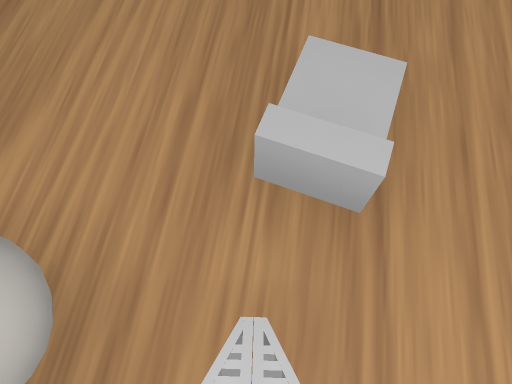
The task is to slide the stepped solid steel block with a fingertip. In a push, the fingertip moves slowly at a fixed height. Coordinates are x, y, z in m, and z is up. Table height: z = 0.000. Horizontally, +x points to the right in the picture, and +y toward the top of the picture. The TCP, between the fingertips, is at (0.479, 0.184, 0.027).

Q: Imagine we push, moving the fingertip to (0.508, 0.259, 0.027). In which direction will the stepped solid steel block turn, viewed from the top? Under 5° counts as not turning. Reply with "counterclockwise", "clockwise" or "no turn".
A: no turn

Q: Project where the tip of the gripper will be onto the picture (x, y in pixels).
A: (325, 140)

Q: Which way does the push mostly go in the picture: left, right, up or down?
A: up

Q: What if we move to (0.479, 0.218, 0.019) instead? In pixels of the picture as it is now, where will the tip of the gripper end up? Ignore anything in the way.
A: (253, 240)

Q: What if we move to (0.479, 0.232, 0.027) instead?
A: (253, 199)

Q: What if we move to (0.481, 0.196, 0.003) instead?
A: (258, 306)

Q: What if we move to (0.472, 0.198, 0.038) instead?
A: (232, 284)

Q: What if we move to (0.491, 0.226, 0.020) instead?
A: (285, 222)
